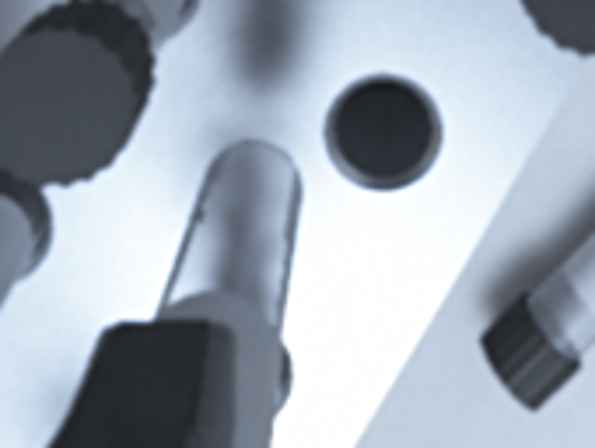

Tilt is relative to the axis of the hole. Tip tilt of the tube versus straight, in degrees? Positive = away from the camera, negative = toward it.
+3°
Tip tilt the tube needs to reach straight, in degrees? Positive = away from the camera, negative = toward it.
-3°
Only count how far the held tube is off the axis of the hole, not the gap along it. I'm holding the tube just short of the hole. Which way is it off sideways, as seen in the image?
Left.
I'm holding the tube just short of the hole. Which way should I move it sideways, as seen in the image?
Right.
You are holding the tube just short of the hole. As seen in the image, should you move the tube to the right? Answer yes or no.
Yes
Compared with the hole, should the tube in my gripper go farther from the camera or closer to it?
It should go closer to the camera.
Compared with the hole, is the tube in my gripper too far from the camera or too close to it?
It's too far from the camera.
